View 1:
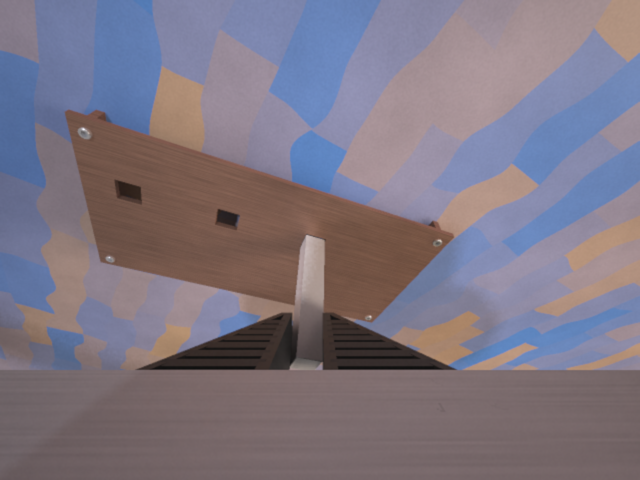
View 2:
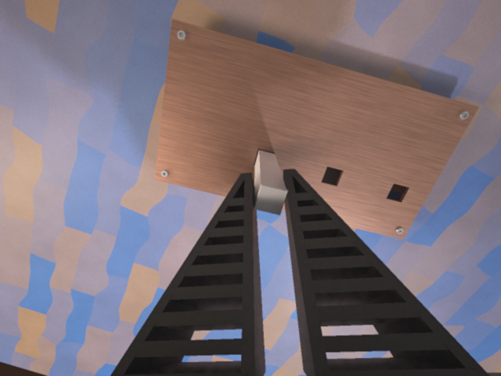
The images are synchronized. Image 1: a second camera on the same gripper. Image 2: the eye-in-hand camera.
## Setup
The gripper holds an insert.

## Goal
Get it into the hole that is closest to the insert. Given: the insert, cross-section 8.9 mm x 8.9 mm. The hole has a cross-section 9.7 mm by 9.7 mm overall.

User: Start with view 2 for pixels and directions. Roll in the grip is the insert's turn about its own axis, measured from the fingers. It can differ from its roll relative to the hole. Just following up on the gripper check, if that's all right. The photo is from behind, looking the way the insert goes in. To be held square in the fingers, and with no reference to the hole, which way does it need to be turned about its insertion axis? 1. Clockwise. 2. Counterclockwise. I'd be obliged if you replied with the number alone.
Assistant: 2

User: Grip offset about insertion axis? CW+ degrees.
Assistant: +20°
